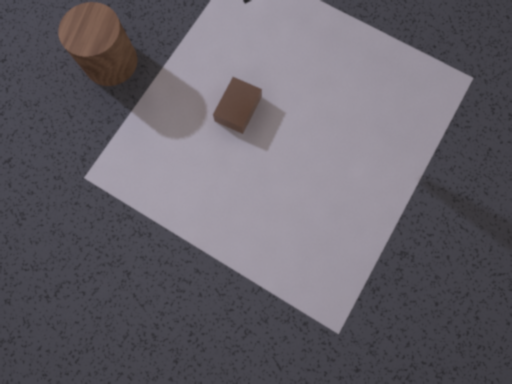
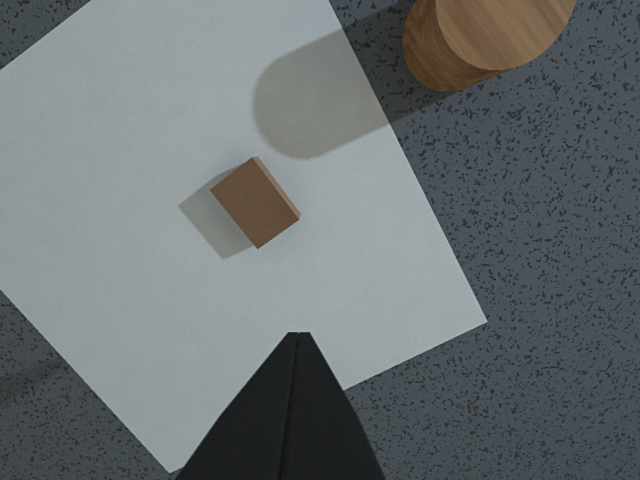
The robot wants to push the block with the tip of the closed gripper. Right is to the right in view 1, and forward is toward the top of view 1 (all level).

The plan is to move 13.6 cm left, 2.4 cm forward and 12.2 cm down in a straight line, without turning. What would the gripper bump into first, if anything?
The cylinder
